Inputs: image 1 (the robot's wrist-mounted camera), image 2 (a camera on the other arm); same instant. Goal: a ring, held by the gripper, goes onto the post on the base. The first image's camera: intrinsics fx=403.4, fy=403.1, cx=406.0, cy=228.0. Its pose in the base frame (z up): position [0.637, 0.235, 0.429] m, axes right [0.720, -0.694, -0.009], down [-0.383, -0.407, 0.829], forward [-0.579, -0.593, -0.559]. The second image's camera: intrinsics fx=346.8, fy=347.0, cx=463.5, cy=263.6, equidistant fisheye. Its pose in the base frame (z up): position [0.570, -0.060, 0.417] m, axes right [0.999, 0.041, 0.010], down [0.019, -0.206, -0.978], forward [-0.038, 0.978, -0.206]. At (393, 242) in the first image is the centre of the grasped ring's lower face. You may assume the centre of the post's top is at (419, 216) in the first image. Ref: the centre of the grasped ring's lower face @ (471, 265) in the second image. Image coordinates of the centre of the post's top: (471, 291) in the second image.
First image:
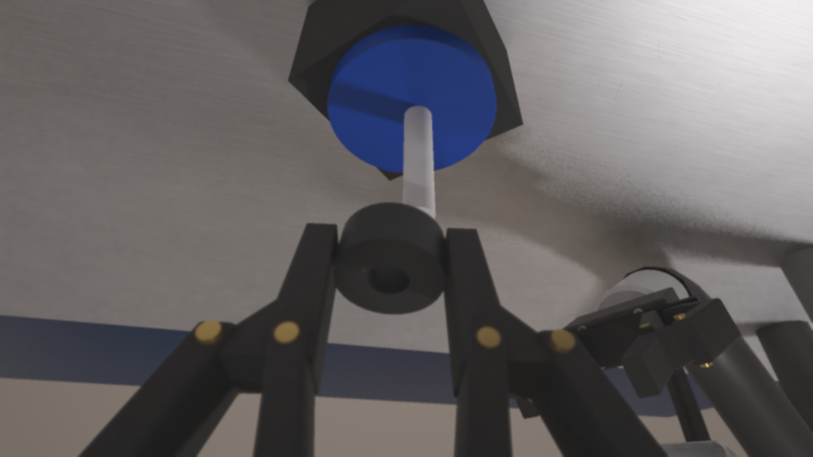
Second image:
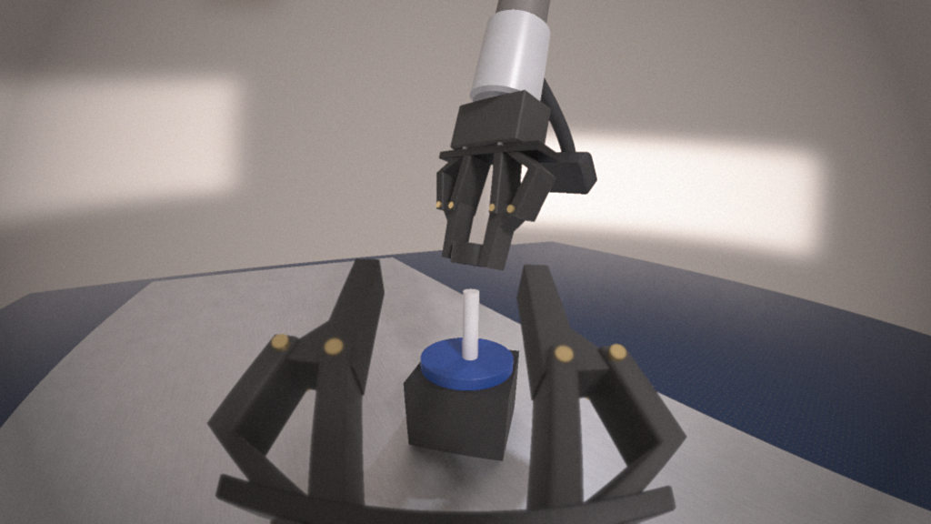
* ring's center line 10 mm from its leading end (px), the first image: (390, 268)
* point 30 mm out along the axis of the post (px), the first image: (419, 303)
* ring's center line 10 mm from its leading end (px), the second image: (473, 250)
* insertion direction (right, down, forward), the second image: [-0.01, 0.98, 0.21]
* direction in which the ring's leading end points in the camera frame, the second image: [-0.15, 0.99, -0.01]
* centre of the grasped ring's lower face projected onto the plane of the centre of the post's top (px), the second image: (471, 286)
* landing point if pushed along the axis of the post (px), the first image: (394, 201)

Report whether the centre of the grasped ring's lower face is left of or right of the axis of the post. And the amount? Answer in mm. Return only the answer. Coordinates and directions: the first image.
left, 7.7 mm

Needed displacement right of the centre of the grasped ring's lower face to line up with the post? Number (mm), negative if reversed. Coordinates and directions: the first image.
7.7

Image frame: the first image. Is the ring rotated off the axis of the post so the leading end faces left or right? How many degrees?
right, 3°

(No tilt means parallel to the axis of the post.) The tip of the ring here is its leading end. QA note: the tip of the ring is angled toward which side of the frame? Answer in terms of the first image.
Right

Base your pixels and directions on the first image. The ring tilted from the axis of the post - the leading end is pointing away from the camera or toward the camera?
away

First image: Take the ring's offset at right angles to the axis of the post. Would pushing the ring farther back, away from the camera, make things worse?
No
